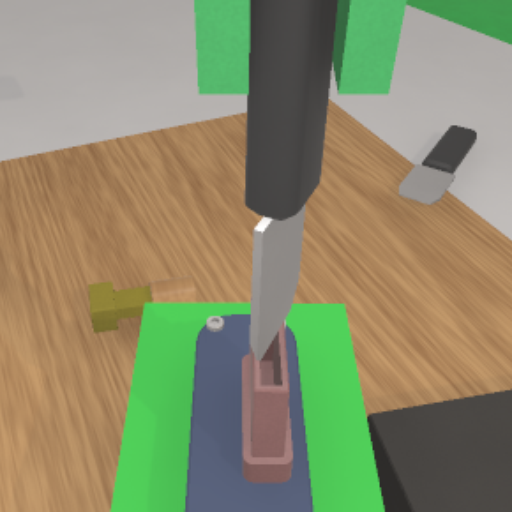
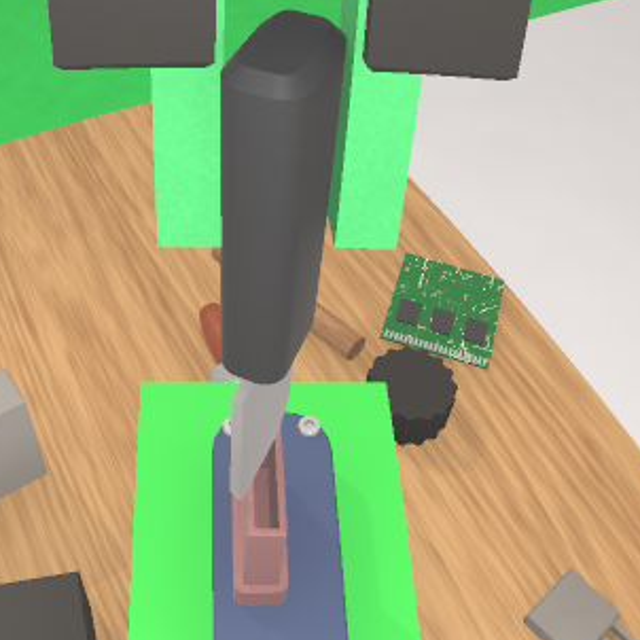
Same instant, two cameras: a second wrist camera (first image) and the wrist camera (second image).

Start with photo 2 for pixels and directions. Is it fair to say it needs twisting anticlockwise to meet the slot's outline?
Yes
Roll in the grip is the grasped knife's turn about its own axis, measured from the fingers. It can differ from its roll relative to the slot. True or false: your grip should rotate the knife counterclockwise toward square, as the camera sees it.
True
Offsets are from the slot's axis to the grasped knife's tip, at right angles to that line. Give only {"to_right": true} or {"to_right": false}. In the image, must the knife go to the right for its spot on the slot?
{"to_right": true}
